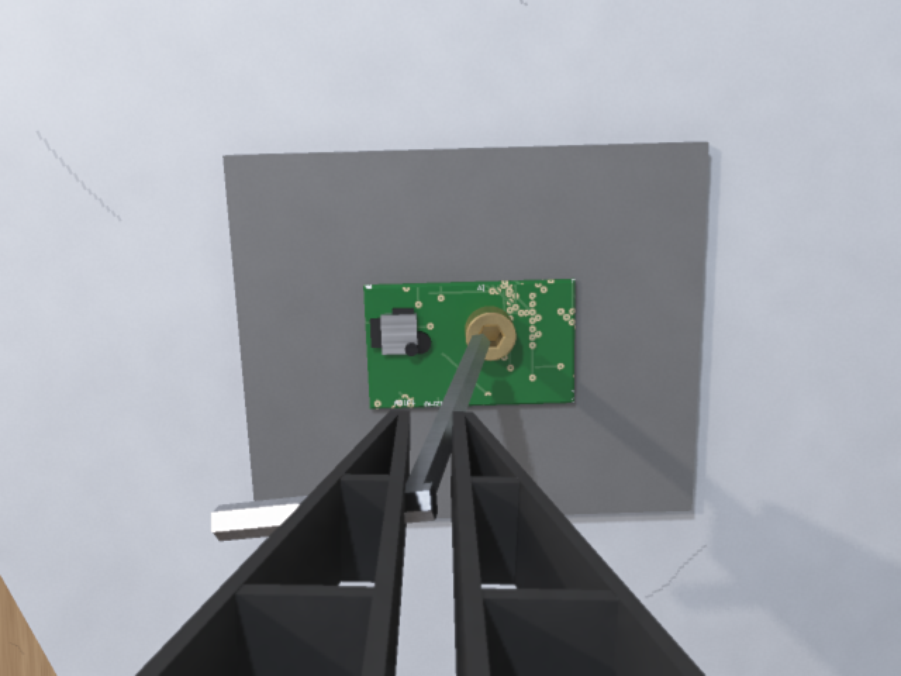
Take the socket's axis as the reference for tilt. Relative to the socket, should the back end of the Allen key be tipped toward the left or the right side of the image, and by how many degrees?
Toward the right side, 8.7 degrees
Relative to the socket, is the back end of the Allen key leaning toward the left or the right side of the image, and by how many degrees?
Toward the left side, 8.7 degrees
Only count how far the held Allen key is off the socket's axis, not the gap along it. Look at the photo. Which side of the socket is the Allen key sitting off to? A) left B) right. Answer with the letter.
A
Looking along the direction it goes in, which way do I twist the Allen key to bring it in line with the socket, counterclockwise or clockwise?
Twist it 8.3° clockwise.
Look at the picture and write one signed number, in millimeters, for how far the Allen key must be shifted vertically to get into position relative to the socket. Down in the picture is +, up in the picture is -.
+1.0 mm
